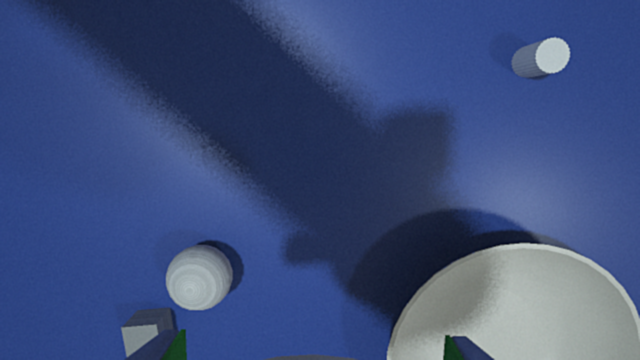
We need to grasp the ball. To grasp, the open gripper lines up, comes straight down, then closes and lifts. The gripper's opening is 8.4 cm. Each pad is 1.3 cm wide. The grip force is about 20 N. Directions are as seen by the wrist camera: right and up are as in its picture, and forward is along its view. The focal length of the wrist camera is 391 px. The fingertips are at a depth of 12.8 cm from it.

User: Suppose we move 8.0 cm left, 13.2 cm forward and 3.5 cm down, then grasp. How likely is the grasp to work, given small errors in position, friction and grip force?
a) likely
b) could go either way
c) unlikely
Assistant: c
